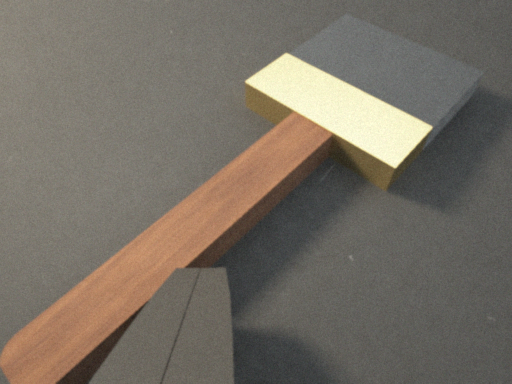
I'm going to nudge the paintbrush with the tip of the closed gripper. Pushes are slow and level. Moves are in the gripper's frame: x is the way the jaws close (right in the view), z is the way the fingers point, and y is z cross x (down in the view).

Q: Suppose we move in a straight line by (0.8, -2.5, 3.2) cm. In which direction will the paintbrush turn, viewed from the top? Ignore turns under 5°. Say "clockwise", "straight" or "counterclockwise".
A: clockwise
